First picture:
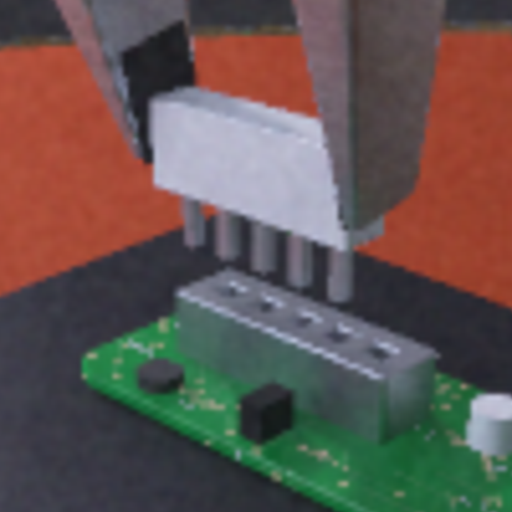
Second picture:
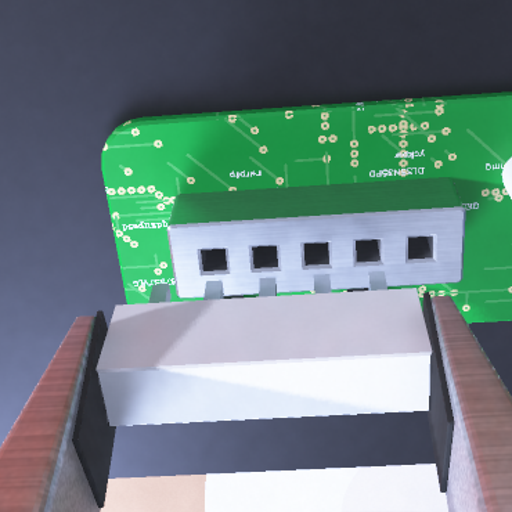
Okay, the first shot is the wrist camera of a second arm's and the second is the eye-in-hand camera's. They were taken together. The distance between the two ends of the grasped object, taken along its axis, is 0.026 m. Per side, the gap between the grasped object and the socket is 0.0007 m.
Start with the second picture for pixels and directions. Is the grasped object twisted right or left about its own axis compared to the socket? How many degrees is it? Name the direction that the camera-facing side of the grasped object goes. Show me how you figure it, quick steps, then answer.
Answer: Across its leading end, its midline runs from x=154, y=291 to x=384, y=277
Matched to the socket, that would run from x=154, y=291 to x=384, y=277
So it's rolled about 0°
=> 0°
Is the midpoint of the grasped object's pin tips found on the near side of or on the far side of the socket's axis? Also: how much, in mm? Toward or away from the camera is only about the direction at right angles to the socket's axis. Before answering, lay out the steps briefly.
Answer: The second picture: leading end at x=268, y=284, socket at x=316, y=255
The first picture: leading end at x=263, y=269, socket at x=301, y=318
Let g be the gap along the axis, d the offset away from the second picture's camera, and s the offset to the right in the second picture
s ≈ -7.4 mm
In the second picture it looks 3.8 mm out along the axis: 0.49 g + 0.87 d + 0.05 s = 3.8
In the first picture it looks 7.7 mm out along the axis: 0.9 g - 0.31 d - 0.3 s = 7.7
Solving: g = 6.5 mm, d = 1.1 mm
=> far side, 1.1 mm
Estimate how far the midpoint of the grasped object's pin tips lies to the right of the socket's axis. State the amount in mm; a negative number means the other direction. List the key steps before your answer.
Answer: Leading end at x=268, y=284, socket at x=316, y=255
Gap along the axis ≈ 6.5 mm
Pushed straight in, it lands at x=269, y=263
Its miss has a component of 47.9 px left
Scale that way ≈ 6.45 px/mm
Offset = 47.9 / 6.45 = 7.4 mm
=> -7.4
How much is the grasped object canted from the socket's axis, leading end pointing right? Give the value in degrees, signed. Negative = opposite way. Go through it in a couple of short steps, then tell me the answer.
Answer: Leading end at x=268, y=284
20 mm back along its center line: x=265, y=364
If it were straight, that would be at x=265, y=364
The difference has a component of 0.0 px left
At about 7.72 px/mm, that's 0.0 / 7.72 = 0.0 mm
Its rear end leans asin(0.0 / 20) = 0° that way
=> 0
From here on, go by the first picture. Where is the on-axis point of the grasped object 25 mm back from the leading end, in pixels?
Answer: x=263, y=120
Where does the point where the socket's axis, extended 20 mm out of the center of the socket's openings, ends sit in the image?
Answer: x=302, y=201
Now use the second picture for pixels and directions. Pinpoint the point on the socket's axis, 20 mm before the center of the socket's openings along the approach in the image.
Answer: x=321, y=327
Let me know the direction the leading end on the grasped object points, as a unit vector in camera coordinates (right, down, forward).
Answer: [0.02, -0.51, 0.86]
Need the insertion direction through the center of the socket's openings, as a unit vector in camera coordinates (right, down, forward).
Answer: [0.02, -0.51, 0.86]
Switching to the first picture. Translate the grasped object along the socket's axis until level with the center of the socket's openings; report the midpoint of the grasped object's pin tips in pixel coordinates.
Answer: x=263, y=306
